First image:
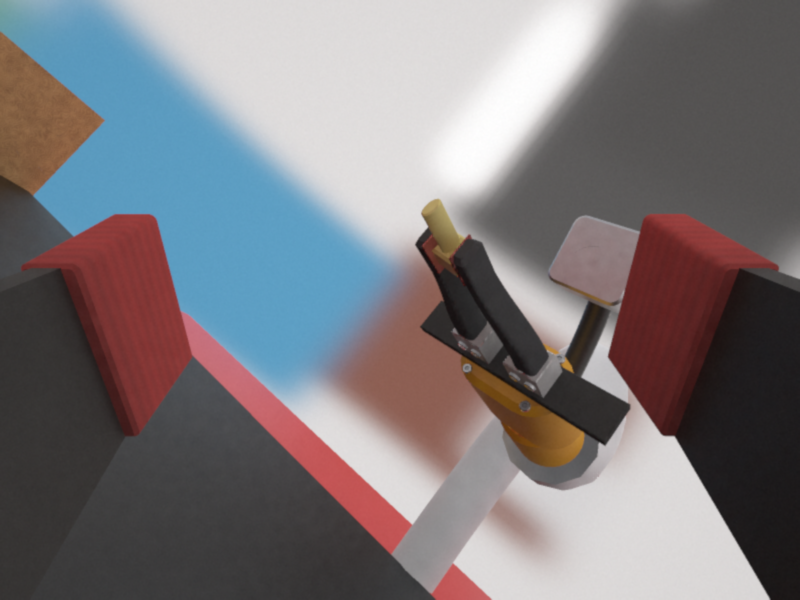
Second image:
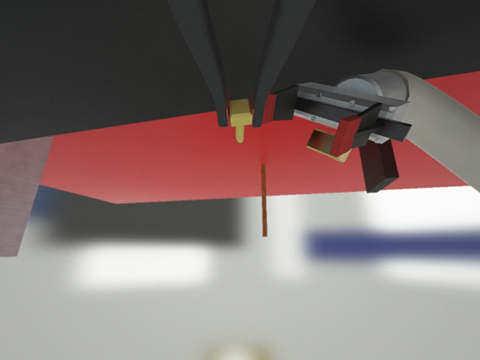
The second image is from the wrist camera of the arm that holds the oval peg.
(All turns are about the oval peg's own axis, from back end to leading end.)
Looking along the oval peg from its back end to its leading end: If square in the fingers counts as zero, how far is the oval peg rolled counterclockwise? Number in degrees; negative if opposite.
9
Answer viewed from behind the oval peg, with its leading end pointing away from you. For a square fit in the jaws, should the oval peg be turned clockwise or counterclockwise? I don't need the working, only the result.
Clockwise
